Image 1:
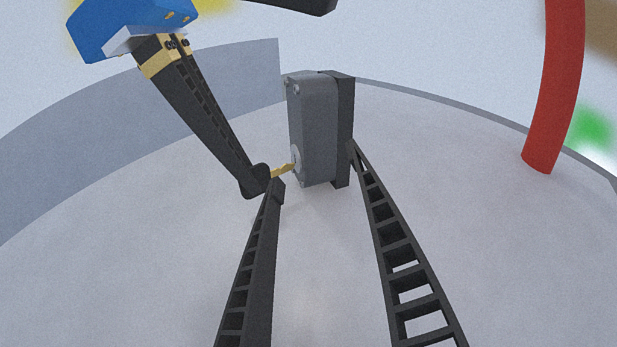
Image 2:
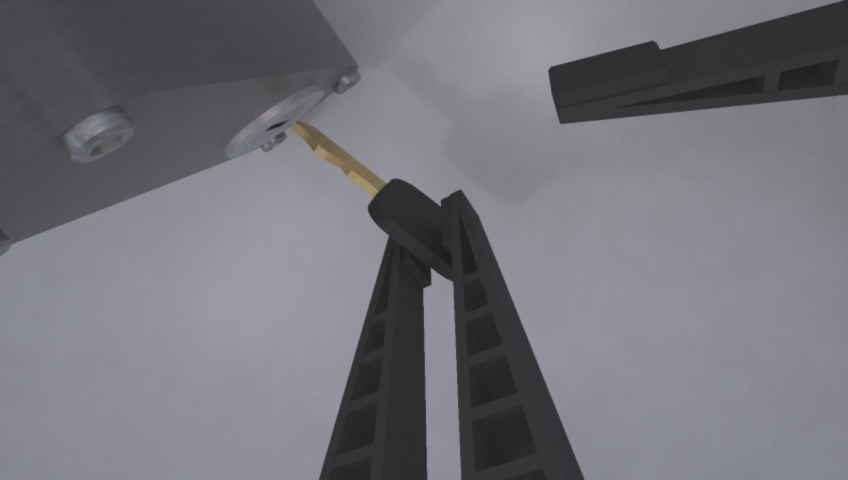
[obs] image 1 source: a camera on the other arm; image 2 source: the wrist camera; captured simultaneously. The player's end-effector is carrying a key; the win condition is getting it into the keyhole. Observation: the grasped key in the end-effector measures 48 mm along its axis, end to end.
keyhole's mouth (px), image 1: (295, 158)
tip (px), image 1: (294, 163)
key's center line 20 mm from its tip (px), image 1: (272, 173)
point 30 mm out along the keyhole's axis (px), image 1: (258, 167)
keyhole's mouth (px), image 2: (277, 125)
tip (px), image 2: (294, 124)
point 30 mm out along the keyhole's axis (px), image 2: (364, 242)
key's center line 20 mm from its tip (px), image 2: (370, 183)
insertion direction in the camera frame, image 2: [-0.57, -0.80, -0.17]
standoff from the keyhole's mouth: 1.5 mm
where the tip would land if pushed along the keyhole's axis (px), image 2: (290, 118)
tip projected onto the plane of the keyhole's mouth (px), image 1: (296, 163)
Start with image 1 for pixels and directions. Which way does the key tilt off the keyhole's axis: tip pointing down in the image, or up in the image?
up
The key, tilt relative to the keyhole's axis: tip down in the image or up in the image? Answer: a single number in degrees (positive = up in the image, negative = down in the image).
10
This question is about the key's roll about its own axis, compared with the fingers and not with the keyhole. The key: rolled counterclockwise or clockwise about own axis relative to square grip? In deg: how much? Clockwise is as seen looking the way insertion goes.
0°
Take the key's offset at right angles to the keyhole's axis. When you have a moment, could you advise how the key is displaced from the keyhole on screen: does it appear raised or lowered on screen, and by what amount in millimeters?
Lowered, 3.7 mm
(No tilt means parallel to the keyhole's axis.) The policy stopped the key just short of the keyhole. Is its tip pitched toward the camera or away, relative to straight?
Its tip is pitched away from the camera.
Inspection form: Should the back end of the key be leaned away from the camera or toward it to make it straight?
The back end should be leaned 15° away from the camera.
